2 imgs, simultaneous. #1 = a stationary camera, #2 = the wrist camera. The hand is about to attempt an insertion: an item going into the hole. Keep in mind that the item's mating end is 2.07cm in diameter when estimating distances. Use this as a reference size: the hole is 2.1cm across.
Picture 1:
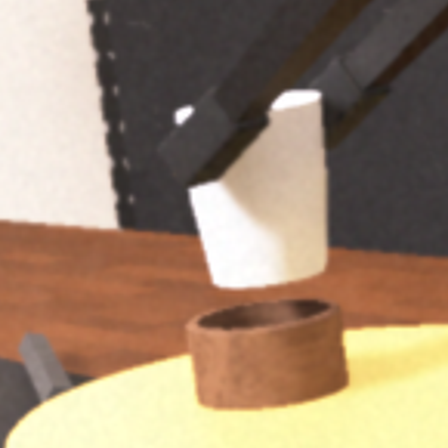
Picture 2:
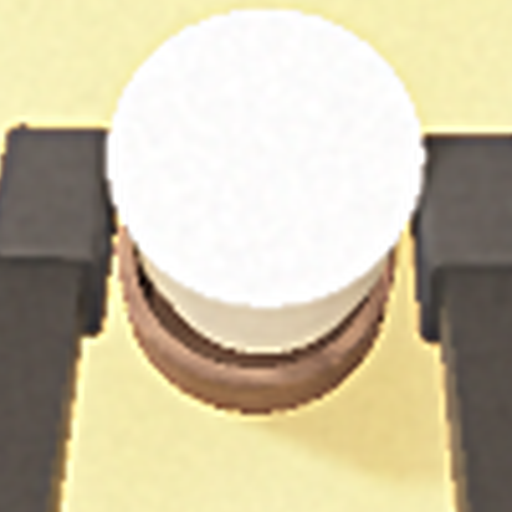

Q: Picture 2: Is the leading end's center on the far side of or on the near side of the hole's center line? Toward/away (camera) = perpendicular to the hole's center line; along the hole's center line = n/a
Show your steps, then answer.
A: Picture 2: leading end at [263, 252], hole at [256, 250]
Picture 1: leading end at [269, 274], hole at [262, 314]
Let g be the gap along the axis, d the offset away from picture 2's camera, and s the offset to the right in picture 2
s ≈ 0.6 mm
In picture 2 it looks -0.2 mm out along the axis: 0.27 g + 0.96 d - 0.01 s = -0.2
In picture 1 it looks 5.9 mm out along the axis: 0.98 g + 0.12 d + 0.14 s = 5.9
Solving: g = 6.2 mm, d = -1.9 mm
Final answer: Near side
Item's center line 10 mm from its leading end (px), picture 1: [261, 211]
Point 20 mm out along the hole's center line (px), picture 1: [246, 187]
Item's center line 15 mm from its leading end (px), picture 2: [264, 200]
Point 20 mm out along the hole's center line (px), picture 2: [256, 181]
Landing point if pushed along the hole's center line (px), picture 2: [263, 271]
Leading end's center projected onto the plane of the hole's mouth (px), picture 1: [274, 313]
